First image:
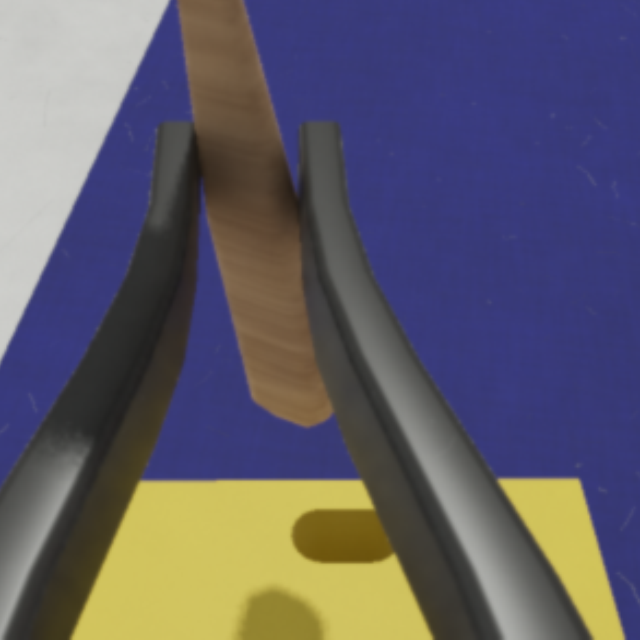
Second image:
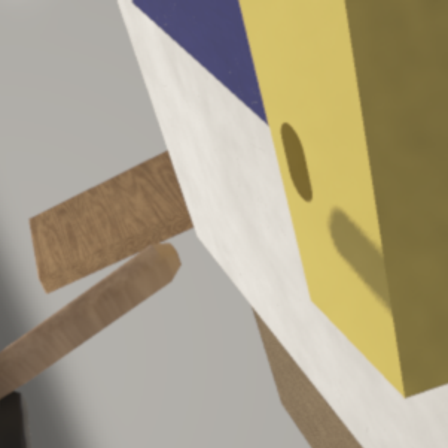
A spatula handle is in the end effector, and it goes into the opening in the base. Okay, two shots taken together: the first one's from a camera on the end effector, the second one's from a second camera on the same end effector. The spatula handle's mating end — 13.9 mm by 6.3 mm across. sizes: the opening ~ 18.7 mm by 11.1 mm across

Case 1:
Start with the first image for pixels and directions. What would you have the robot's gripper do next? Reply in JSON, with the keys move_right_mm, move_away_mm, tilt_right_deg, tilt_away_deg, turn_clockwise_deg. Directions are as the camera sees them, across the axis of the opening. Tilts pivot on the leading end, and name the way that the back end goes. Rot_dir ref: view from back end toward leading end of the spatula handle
{"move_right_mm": 9.3, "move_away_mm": -0.8, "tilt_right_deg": 7, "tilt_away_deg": 11, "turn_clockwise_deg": -28}
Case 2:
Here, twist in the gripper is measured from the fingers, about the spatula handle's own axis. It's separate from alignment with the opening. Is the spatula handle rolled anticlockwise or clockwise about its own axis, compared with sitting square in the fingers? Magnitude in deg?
Clockwise, 27°
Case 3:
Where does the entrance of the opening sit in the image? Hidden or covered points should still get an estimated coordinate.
(345, 535)
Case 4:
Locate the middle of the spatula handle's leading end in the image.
(294, 411)
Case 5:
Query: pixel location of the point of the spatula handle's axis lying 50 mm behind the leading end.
(252, 206)
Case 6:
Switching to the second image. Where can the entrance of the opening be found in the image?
(296, 163)
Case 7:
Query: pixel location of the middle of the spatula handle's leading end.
(175, 253)
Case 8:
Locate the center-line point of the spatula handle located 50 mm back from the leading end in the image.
(6, 372)
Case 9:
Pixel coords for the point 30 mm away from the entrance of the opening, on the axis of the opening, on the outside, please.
(162, 225)
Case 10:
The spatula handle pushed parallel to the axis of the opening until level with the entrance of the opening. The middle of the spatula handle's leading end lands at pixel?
(301, 197)
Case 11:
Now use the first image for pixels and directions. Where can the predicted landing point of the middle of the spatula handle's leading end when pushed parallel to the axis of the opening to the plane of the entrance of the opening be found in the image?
(291, 527)
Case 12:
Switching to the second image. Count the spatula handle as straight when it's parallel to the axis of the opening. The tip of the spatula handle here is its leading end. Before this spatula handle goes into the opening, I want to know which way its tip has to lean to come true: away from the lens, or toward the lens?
Toward the lens
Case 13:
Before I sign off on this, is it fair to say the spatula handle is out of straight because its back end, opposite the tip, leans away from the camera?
No
